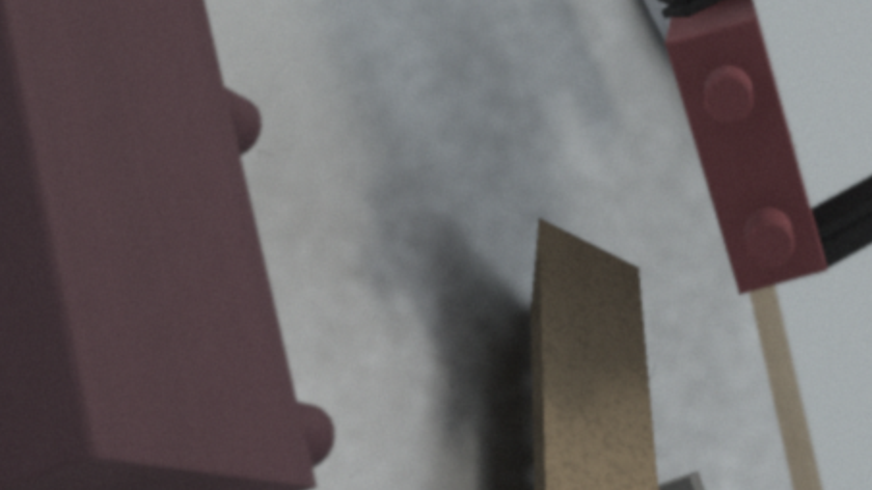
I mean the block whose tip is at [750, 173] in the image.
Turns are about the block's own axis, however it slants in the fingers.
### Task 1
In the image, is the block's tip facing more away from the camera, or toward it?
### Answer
toward
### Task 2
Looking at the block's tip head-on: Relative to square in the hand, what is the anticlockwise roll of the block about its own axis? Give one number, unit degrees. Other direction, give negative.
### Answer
-10
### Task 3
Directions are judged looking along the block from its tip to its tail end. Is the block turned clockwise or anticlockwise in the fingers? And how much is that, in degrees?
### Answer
10 degrees clockwise
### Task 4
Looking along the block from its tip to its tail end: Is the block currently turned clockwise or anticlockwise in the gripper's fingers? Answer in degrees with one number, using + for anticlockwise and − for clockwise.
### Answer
-10
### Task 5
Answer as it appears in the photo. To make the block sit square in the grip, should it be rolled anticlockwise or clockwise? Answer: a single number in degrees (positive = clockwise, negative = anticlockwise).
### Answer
-10
